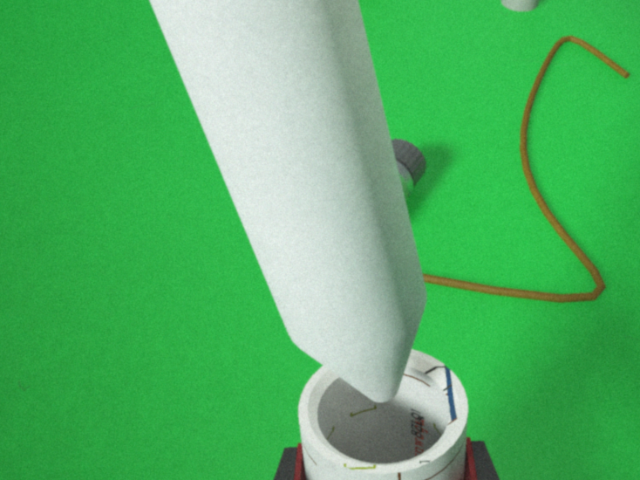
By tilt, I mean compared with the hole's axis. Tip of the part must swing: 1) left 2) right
1
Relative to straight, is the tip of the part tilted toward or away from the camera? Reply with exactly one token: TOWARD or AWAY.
AWAY
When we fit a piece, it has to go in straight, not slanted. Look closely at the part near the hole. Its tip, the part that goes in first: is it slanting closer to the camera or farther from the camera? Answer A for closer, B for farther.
B
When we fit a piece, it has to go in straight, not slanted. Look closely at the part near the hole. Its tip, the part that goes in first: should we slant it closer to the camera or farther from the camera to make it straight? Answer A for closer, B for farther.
A
